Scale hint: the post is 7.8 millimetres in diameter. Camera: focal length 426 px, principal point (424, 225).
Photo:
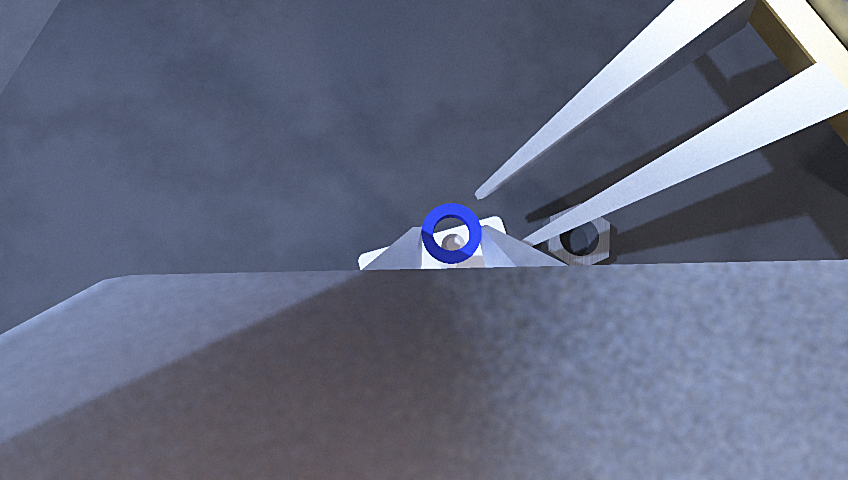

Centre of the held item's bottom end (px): (451, 235)
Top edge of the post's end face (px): (453, 237)
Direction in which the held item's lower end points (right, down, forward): [0.03, 0.22, 0.97]
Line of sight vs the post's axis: 9.1°
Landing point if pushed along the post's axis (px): (450, 238)

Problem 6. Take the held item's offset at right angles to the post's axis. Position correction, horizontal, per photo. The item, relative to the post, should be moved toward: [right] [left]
Right

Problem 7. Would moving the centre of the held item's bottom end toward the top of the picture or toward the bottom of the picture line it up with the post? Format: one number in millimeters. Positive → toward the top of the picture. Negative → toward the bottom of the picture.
-1.8

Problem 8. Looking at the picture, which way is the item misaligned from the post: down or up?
Up
